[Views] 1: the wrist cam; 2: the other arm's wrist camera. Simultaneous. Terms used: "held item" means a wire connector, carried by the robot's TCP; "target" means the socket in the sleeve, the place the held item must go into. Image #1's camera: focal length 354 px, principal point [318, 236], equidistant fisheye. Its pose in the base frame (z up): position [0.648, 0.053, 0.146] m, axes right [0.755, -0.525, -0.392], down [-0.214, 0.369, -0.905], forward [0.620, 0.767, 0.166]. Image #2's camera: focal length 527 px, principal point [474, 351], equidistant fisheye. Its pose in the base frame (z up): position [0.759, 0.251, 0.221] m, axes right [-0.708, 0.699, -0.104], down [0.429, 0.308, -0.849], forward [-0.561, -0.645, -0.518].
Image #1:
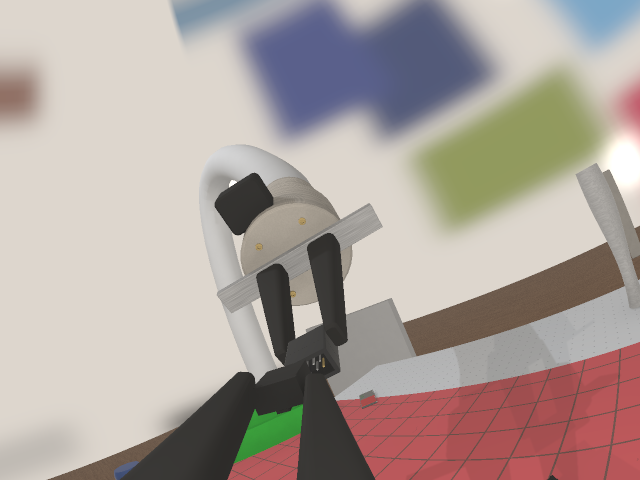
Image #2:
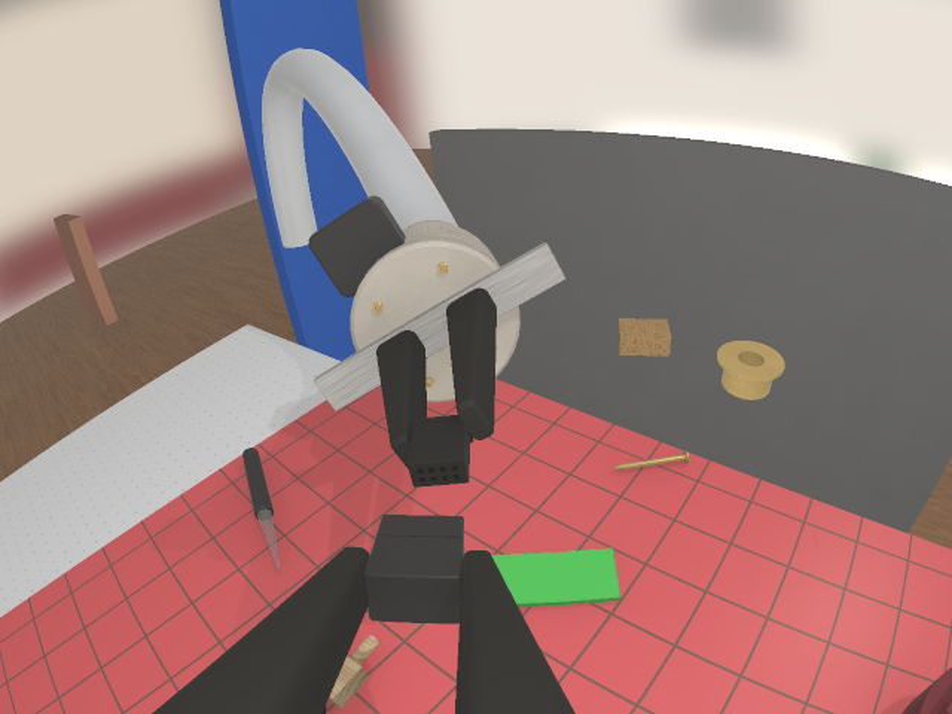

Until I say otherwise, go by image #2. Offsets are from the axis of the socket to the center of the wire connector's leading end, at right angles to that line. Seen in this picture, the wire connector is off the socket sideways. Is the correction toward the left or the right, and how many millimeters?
Toward the left, 1 mm
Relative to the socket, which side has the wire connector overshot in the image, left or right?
Right
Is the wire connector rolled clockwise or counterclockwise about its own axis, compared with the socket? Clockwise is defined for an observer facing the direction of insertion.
clockwise
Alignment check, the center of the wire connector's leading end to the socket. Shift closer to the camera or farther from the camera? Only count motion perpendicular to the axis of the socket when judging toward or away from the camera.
farther
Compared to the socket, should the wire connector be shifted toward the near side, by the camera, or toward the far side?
Toward the far side, 10 mm.
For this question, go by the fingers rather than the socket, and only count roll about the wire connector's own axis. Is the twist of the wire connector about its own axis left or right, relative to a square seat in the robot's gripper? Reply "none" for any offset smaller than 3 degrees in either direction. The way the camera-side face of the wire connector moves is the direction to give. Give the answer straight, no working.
right
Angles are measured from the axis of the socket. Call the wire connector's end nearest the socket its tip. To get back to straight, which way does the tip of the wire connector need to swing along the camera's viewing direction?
Toward the camera
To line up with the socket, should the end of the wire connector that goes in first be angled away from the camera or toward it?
toward
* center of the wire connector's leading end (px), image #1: [290, 376]
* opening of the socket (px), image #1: [312, 370]
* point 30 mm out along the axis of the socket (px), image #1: [311, 415]
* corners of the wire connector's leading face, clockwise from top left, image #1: [267, 371], [305, 359], [314, 380], [276, 392]
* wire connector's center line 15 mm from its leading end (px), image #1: [280, 391]
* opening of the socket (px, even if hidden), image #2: [423, 538]
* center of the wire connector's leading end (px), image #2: [438, 474]
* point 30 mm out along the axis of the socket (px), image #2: [432, 482]
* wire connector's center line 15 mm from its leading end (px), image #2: [441, 439]
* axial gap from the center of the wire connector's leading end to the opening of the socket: 16 mm
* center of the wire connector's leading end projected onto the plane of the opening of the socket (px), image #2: [433, 503]
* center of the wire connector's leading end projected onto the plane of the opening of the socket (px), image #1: [293, 355]
